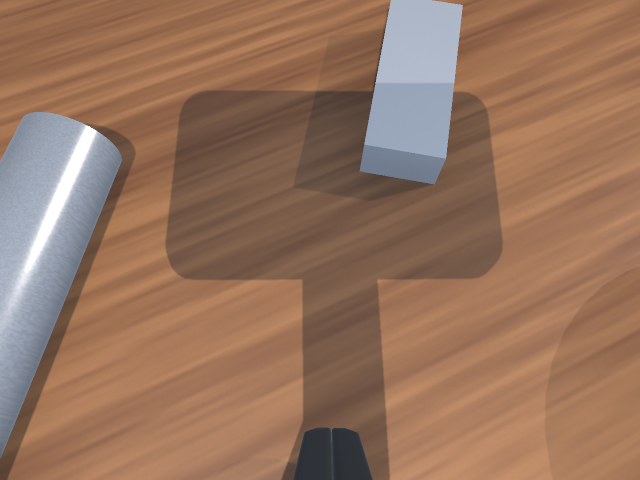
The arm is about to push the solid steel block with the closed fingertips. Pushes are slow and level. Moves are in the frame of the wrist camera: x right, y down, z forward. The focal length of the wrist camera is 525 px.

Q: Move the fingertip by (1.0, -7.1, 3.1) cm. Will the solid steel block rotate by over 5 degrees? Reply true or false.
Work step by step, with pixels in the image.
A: The push goes from (330, 441) to (366, 124).
In the image, it goes mostly up.
The center of mass is at (412, 85).
The push's line passes left of the center of mass.
Pushing up, left of the center of mass, turns it clockwise.
Answer: true

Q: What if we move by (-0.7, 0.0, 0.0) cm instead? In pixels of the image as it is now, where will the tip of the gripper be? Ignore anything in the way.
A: (295, 441)

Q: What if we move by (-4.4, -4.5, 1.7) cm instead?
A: (140, 221)
